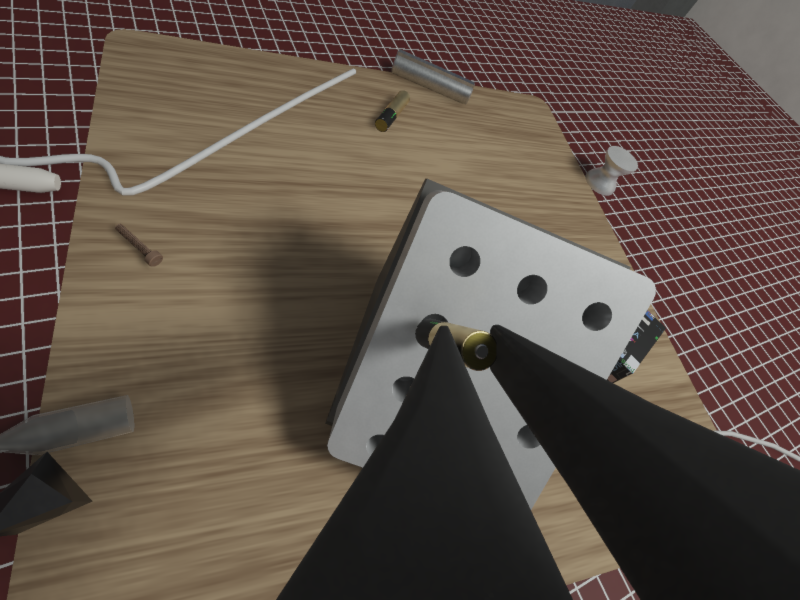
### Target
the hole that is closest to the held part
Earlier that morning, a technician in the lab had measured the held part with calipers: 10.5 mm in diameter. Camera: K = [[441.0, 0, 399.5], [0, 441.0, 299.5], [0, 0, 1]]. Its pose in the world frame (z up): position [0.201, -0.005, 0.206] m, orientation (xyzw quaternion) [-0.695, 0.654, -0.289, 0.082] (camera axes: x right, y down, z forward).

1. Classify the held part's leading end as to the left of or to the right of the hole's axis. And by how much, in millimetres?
2.3 mm left
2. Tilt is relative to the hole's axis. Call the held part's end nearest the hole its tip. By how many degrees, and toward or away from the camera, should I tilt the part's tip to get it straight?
9.6 degrees, toward the camera.
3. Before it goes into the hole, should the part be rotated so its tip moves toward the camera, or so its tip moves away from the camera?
It should be rotated so its tip moves toward the camera.
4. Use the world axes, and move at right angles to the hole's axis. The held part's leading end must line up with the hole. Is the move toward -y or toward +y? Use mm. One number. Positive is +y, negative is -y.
-2.3
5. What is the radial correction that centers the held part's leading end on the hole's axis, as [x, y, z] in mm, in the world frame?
[0.0, -2.3, 0.7]
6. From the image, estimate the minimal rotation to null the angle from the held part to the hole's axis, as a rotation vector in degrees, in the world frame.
[-9, -15, -5]
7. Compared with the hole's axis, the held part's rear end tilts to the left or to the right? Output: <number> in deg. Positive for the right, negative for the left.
15.7
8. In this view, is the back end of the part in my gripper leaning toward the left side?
No
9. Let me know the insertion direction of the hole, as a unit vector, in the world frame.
[0.71, -0.21, -0.67]
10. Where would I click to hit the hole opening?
(434, 328)
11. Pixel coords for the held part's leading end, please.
(429, 333)
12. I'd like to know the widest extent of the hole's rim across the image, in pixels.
30
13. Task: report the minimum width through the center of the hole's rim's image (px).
28
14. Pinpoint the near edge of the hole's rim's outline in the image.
(430, 314)
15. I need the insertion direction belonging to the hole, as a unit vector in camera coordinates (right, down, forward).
[-0.01, -0.26, 0.97]
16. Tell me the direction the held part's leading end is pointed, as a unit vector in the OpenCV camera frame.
[-0.23, -0.03, 0.97]
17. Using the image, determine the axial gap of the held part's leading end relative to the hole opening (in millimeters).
5.8
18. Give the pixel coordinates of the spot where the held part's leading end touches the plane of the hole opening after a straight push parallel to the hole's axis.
(428, 328)
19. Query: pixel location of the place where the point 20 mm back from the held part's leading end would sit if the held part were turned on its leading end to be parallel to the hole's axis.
(434, 354)
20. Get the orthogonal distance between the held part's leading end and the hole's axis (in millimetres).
2.4
